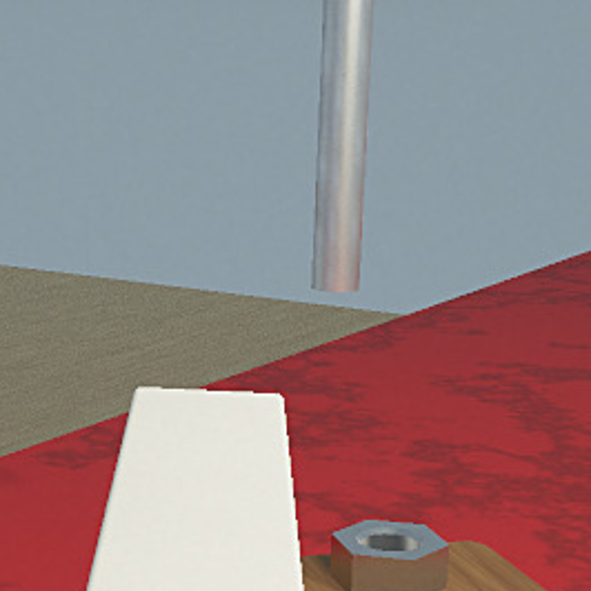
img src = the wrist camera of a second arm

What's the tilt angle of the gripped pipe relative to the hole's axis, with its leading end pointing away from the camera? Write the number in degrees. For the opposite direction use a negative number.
0

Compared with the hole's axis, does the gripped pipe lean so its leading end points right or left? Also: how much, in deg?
1° left

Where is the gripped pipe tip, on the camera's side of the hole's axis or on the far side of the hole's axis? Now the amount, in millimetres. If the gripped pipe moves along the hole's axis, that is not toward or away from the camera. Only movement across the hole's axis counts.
30 mm to the far side

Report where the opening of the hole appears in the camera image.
[389, 539]

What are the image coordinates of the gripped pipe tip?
[335, 288]

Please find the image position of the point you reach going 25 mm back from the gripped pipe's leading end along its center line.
[340, 185]

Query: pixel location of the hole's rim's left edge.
[361, 537]

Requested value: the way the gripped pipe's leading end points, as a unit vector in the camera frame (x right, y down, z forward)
[-0.03, 0.96, 0.27]

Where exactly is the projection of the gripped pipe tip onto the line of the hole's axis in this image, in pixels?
[401, 312]

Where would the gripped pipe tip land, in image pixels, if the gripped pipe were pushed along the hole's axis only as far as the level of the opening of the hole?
[328, 495]

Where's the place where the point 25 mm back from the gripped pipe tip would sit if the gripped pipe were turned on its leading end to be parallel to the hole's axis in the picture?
[338, 185]

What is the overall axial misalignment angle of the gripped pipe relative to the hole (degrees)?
1
